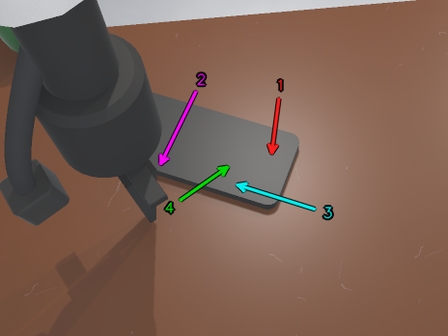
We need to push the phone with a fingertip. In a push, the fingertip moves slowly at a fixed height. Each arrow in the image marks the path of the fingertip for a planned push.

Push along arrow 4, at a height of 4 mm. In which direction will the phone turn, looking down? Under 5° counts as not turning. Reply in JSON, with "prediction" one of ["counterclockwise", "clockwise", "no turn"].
{"prediction": "counterclockwise"}
